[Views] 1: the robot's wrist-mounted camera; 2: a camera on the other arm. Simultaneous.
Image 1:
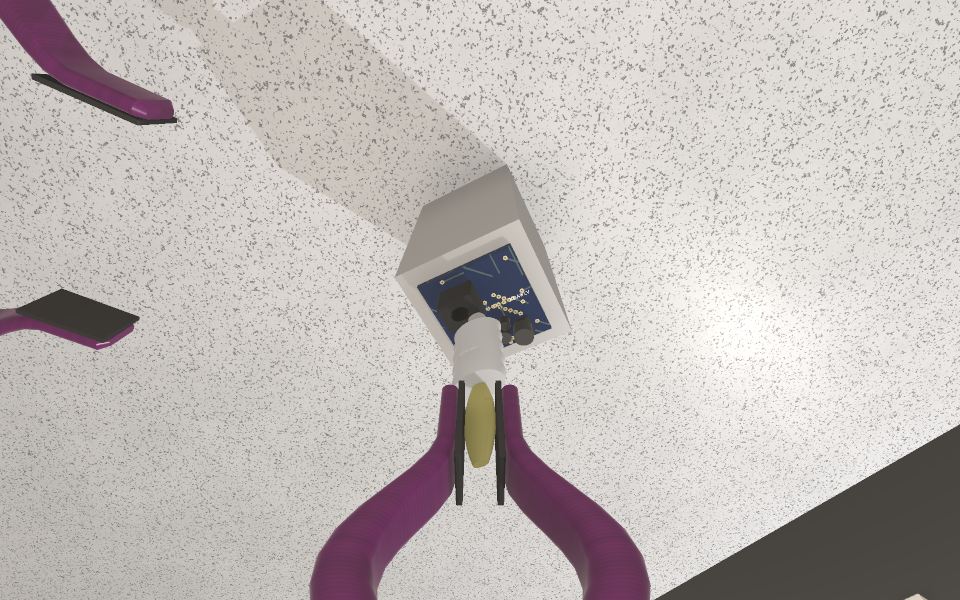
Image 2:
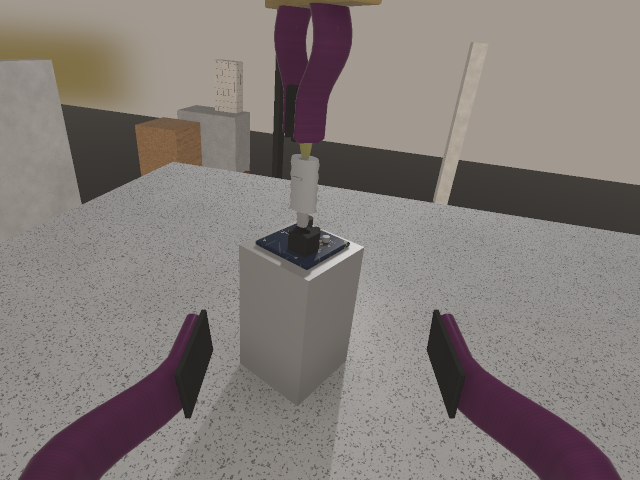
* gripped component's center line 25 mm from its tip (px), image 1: [478, 358]

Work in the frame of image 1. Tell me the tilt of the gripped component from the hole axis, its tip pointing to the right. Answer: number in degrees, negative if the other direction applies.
-1.4
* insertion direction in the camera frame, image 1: [0.01, -0.48, 0.88]

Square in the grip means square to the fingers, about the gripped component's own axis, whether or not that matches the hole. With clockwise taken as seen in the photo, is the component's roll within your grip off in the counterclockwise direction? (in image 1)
Yes

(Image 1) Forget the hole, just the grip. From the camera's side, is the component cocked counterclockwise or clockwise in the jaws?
counterclockwise
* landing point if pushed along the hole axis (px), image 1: [477, 317]
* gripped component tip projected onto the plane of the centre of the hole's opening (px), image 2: [302, 226]
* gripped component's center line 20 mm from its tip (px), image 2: [303, 191]

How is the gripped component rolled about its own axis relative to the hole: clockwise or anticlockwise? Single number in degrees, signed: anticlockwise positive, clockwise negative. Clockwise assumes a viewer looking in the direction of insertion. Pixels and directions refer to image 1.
1.1
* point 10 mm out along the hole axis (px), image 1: [458, 329]
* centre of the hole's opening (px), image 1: [460, 314]
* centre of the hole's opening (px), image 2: [304, 231]
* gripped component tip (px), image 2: [302, 225]

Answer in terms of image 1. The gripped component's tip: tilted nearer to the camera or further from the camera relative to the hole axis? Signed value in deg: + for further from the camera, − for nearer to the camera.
1.3
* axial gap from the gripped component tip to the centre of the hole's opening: 0.2 mm
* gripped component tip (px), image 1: [477, 317]

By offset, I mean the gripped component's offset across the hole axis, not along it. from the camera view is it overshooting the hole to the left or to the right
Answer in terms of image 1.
to the right

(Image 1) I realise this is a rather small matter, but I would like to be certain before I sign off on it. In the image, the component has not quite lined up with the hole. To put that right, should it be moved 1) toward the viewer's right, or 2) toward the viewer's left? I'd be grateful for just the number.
2
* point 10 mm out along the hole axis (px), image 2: [305, 214]

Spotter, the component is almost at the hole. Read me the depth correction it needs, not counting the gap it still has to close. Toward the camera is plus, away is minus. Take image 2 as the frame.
+6.0 mm

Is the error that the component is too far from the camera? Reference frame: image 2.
Yes
